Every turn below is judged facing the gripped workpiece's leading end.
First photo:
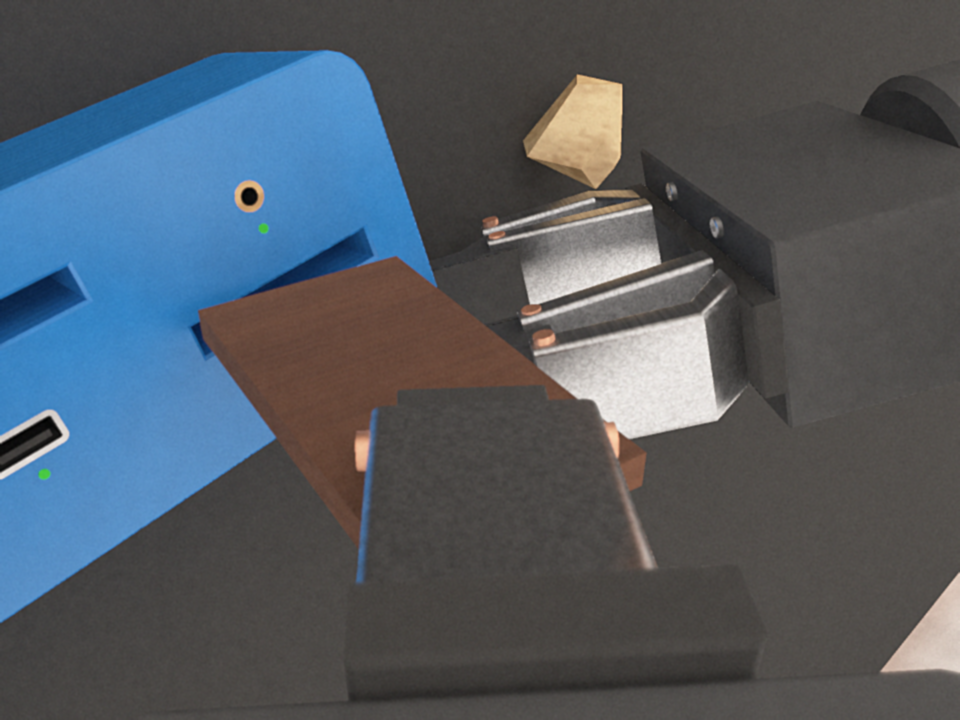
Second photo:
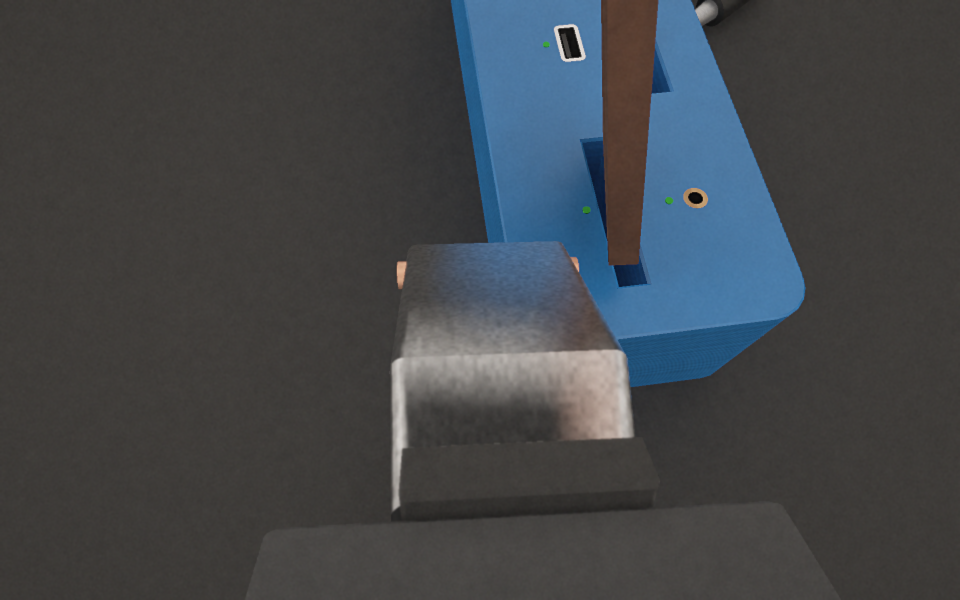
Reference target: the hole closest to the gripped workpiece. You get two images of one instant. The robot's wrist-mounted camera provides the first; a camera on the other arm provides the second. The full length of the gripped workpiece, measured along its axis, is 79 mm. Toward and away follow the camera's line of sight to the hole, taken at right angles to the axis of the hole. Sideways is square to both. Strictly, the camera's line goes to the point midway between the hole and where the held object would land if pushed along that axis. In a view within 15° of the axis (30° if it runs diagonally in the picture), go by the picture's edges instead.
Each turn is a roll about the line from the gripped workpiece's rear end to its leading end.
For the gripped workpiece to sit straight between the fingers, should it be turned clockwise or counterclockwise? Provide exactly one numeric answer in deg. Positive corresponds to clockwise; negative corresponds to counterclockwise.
0
